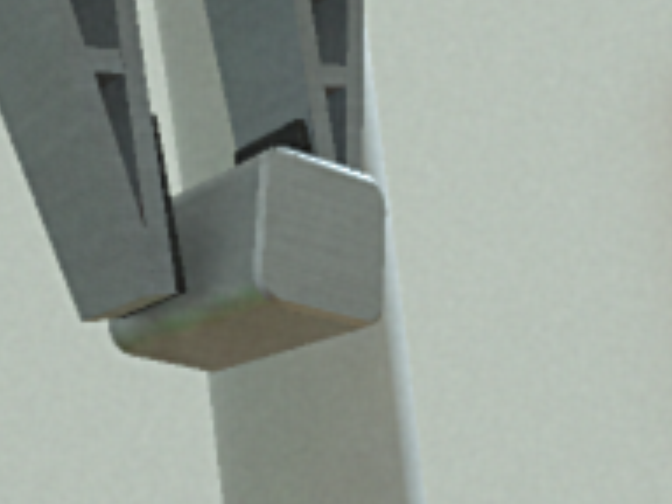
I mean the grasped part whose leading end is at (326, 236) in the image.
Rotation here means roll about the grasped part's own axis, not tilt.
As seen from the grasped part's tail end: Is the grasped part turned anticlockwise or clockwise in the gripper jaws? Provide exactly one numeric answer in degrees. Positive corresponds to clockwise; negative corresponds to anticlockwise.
-16
